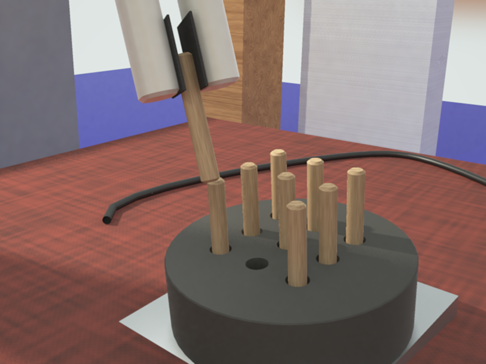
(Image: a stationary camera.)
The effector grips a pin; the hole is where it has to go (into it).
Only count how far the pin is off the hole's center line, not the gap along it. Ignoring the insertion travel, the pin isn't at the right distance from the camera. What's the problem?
It's too close to the camera.
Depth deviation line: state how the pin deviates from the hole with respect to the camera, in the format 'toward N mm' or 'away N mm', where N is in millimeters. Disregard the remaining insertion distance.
toward 2.7 mm
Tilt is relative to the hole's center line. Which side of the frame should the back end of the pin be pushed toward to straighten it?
Right
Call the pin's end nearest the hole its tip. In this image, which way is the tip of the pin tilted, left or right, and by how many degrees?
Right, 9.2 degrees
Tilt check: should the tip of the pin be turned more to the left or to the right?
left
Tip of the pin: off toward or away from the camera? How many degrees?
Toward, 17.5°
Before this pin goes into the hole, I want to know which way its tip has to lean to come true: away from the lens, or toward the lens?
Away from the lens
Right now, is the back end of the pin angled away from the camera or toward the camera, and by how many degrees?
Away from the camera, 17.5 degrees
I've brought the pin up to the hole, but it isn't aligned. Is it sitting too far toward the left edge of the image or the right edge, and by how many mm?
The left edge, 15.0 mm
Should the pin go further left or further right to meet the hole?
right
